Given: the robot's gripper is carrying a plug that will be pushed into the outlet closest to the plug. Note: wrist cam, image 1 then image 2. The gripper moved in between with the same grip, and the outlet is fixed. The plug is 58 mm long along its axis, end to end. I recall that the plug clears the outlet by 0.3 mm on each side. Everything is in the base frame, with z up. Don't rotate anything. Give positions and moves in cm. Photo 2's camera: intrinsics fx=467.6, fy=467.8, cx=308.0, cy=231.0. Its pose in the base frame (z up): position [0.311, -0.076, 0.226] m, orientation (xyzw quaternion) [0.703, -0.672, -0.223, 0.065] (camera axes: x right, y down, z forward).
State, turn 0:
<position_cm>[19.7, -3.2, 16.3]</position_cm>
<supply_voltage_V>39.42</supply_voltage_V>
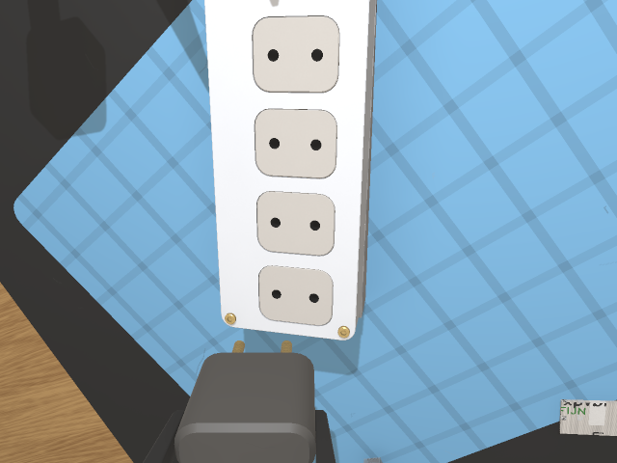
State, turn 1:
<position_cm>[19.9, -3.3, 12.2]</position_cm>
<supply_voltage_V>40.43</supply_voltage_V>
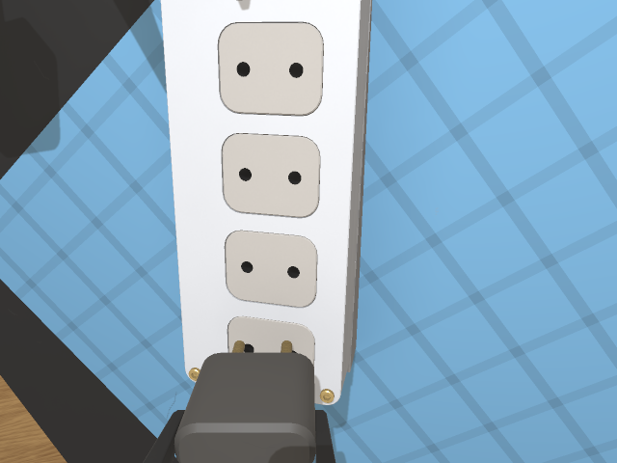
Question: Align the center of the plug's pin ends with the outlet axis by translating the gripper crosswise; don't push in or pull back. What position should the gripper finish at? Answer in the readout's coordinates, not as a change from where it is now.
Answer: [19.3, -3.5, 12.3]

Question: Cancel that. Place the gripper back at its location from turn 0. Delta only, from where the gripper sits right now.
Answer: [-0.2, 0.1, 4.1]
